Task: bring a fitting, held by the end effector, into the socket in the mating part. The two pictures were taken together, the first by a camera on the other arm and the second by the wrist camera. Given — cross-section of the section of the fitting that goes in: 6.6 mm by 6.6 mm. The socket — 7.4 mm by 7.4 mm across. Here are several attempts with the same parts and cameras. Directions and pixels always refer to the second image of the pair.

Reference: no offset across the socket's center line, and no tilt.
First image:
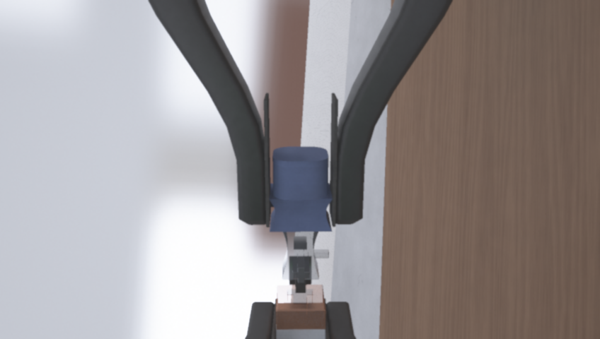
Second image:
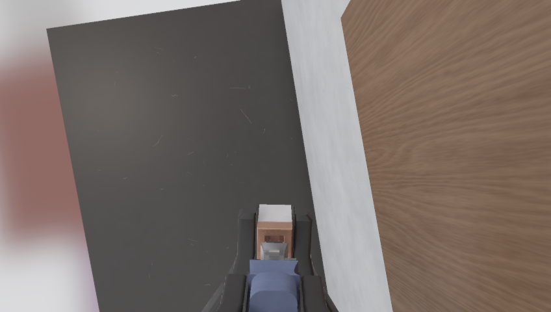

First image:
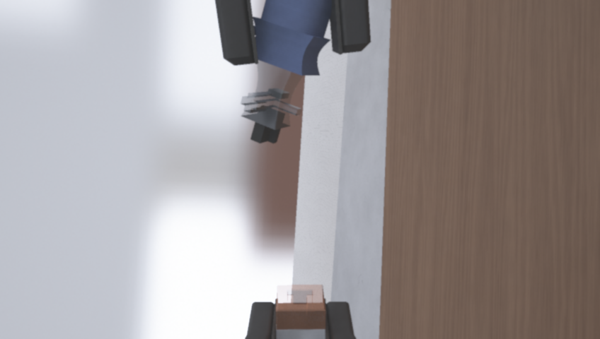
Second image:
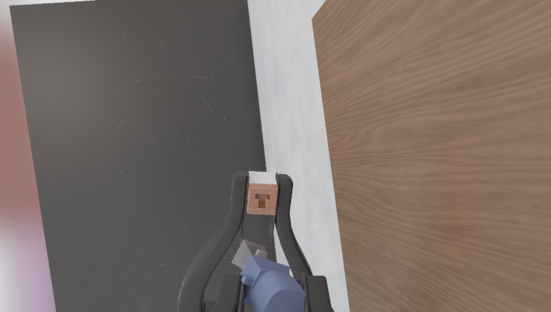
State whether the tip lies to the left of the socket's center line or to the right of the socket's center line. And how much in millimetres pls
left, 10.2 mm

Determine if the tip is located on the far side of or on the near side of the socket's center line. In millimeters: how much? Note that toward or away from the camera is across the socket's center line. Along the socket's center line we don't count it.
near side, 2.3 mm

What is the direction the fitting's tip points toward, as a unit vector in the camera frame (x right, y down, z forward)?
[-0.38, -0.31, 0.87]

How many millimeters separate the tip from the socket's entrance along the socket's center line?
46.9 mm

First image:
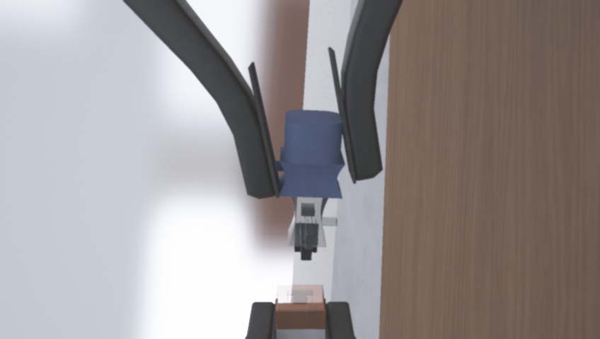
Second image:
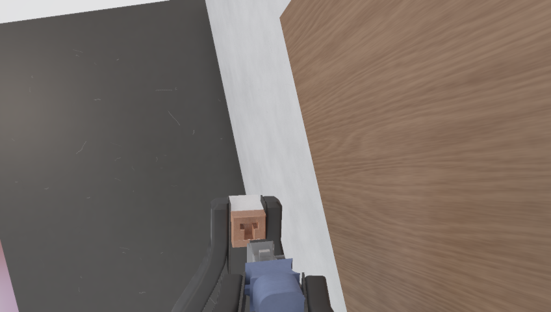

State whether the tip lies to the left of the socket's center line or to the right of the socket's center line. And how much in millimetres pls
right, 1.4 mm

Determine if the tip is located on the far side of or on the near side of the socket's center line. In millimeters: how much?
far side, 0.5 mm

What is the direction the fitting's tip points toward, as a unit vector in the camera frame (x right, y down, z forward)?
[-0.23, -0.32, 0.92]

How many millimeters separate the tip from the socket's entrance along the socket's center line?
13.4 mm

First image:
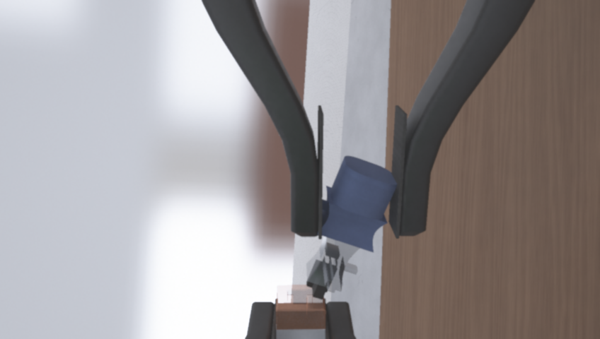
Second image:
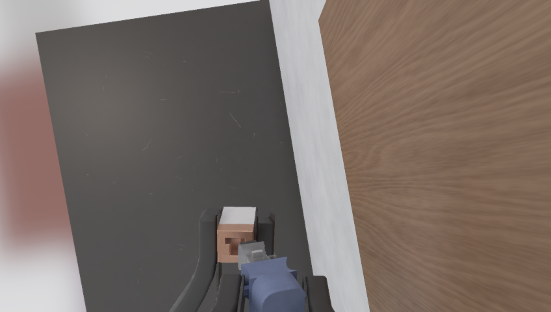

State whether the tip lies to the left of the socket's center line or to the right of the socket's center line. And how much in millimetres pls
right, 4.7 mm

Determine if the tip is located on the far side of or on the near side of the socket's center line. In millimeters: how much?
near side, 0.9 mm

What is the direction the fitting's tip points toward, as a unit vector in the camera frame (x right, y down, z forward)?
[-0.34, -0.29, 0.89]

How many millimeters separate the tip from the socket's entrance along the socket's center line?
1.2 mm

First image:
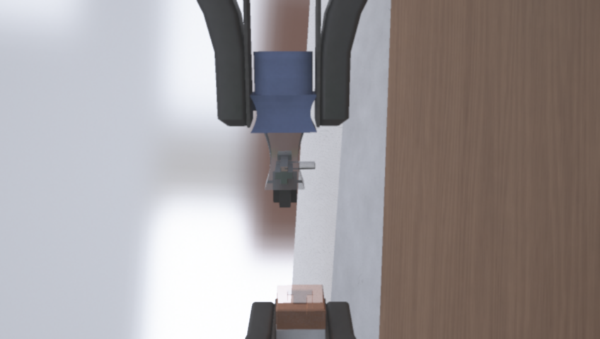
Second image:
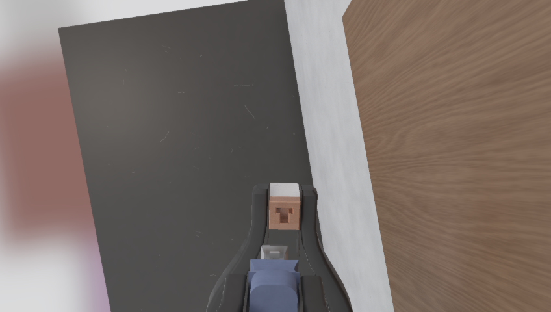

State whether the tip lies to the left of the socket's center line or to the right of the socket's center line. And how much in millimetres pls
left, 4.2 mm

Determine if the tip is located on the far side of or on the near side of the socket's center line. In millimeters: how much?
far side, 2.0 mm

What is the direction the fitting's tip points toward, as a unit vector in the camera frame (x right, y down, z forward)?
[0.01, -0.20, 0.98]

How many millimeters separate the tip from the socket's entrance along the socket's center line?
29.6 mm

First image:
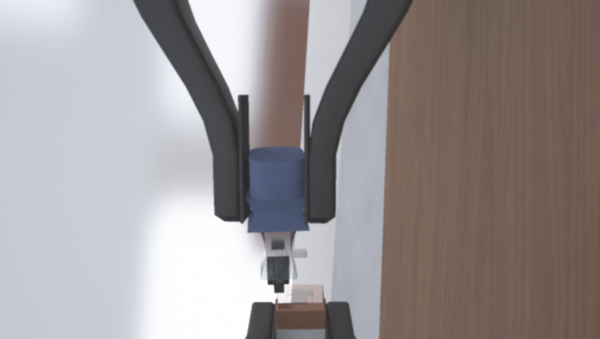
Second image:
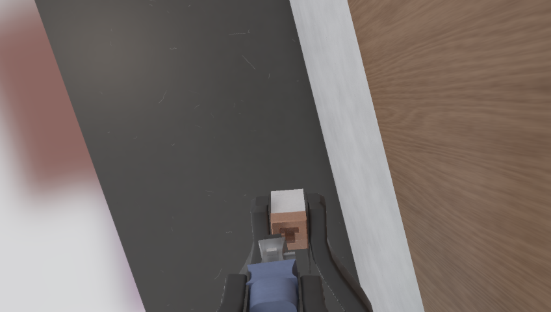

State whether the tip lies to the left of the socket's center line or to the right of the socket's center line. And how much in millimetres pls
left, 6.3 mm

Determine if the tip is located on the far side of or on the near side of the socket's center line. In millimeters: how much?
far side, 0.1 mm

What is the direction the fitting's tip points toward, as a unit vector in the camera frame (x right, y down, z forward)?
[-0.01, -0.42, 0.91]

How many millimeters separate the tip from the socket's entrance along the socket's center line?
2.9 mm
